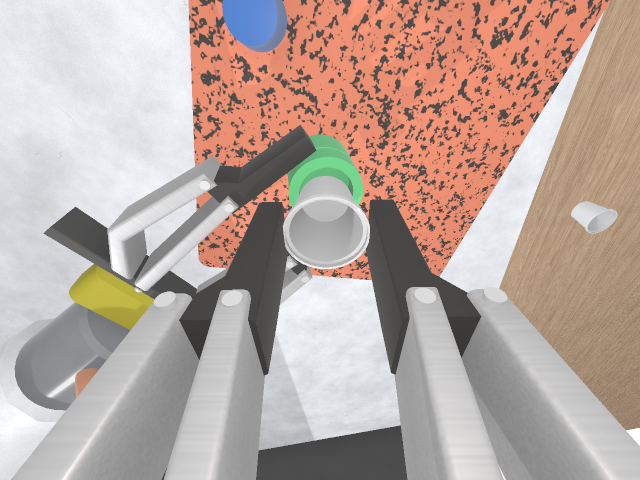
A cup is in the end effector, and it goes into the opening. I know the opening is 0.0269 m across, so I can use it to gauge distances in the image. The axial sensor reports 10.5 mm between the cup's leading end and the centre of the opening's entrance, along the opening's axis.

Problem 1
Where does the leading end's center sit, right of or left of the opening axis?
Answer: left
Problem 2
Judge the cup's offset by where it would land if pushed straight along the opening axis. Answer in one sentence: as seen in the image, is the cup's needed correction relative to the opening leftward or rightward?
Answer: Its needed correction is rightward.
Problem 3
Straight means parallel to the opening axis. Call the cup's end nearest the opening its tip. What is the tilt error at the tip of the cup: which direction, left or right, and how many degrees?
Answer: Right, 5.8°
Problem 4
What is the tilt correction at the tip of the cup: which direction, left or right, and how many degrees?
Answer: Left, 5.8°
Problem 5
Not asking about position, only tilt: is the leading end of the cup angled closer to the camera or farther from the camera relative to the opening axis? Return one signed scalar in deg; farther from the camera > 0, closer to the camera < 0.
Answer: +1.6
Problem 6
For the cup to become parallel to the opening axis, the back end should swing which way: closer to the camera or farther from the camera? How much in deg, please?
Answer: 1.6 degrees farther
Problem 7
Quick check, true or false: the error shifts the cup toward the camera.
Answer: True
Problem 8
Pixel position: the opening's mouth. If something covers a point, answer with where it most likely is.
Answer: (326, 193)
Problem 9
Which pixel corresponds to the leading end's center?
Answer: (325, 200)
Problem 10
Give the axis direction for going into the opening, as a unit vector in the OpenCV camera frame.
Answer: [-0.10, -0.58, 0.81]
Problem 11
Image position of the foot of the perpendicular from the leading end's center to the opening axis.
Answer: (329, 204)
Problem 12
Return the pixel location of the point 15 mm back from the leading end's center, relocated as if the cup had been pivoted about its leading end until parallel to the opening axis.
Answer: (329, 217)
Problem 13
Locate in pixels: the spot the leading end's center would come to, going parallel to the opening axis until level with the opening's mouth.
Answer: (322, 190)
